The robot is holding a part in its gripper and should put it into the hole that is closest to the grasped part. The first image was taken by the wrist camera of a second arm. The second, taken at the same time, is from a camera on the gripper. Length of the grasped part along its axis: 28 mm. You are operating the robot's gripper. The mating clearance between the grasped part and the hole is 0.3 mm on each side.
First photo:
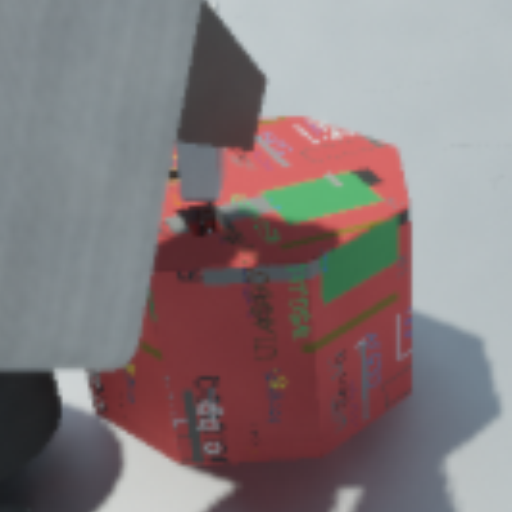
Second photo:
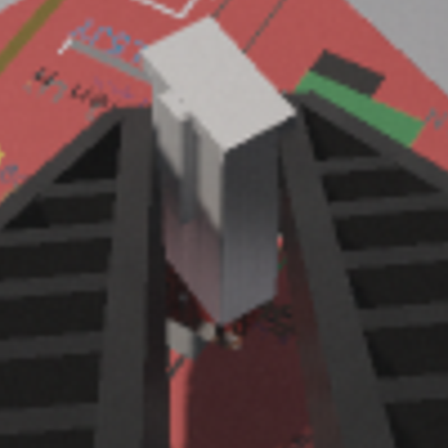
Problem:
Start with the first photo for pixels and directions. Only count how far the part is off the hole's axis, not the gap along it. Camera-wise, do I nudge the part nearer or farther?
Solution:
farther

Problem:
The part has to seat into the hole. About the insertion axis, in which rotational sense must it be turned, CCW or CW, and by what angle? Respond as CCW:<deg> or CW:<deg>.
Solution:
CCW:25

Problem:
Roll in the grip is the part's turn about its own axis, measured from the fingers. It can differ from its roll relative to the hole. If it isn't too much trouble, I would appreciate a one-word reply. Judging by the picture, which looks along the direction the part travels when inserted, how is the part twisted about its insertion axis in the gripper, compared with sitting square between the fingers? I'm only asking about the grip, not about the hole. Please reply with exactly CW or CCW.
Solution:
CCW

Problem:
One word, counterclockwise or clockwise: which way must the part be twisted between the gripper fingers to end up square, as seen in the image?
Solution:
clockwise

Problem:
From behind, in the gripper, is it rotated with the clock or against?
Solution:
against
